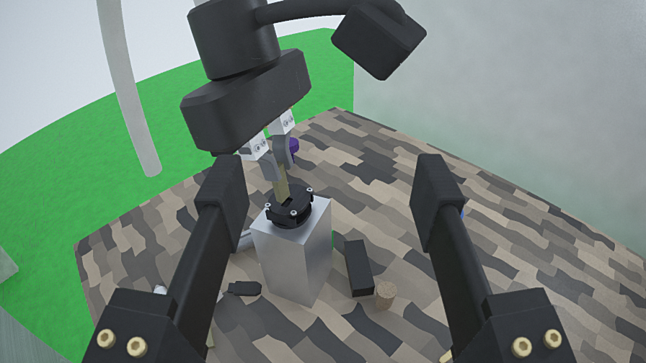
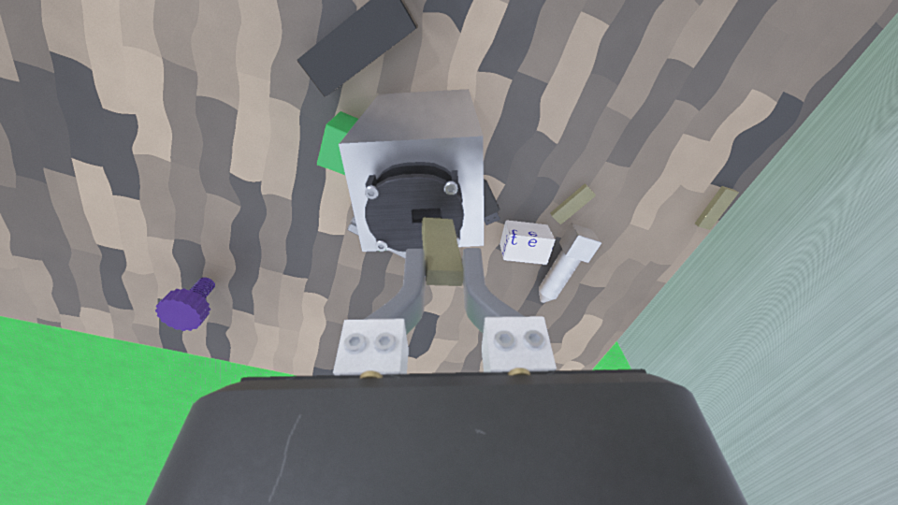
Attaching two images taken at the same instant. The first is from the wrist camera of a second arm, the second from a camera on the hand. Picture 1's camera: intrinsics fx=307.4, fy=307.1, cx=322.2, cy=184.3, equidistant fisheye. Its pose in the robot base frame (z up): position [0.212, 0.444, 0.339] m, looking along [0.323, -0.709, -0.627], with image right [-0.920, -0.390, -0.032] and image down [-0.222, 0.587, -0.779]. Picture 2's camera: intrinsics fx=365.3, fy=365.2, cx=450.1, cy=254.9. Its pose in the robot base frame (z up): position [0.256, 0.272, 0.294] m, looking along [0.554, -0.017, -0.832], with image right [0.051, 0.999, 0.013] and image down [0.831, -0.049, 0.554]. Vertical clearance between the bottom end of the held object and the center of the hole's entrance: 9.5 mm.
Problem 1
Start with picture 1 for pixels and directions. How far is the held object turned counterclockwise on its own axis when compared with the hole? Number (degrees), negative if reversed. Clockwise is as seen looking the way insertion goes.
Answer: -10
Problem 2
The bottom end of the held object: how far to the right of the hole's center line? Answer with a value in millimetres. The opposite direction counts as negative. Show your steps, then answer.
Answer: Tip at [283, 197], hole at [286, 201]
Gap along the axis ≈ 9.5 mm
Pushed straight in, it lands at [284, 205]
Its miss has a component of 2.8 px left
Scale that way ≈ 1.05 px/mm
Offset = 2.8 / 1.05 = 2.7 mm
So: -2.7
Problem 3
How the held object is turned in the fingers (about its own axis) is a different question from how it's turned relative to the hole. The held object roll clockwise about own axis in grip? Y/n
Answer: yes
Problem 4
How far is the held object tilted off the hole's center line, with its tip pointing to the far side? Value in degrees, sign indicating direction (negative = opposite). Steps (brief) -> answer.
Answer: If it were straight, the held object would be seen about 49° from end-on
It's seen about 46° from end-on
Its back end leans 49 - 46 = 3° to the near side, so its tip points to the far side
So: 3
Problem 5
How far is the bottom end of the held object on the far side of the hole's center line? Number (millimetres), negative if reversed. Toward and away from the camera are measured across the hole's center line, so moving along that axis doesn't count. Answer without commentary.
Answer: -4.4
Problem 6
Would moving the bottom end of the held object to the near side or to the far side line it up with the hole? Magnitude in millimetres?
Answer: far side, 4.4 mm
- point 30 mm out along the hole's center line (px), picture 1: [283, 177]
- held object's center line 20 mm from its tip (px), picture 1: [279, 182]
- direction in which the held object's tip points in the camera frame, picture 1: [0.08, 0.73, 0.68]
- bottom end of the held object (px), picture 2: [437, 225]
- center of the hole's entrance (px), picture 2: [426, 216]
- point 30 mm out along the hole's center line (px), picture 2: [423, 251]
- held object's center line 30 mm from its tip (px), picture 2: [443, 264]
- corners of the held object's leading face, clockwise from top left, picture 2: [422, 217], [452, 219], [451, 232], [421, 231]
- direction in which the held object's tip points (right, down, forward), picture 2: [-0.10, -0.56, 0.82]
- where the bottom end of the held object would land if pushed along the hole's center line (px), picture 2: [437, 215]
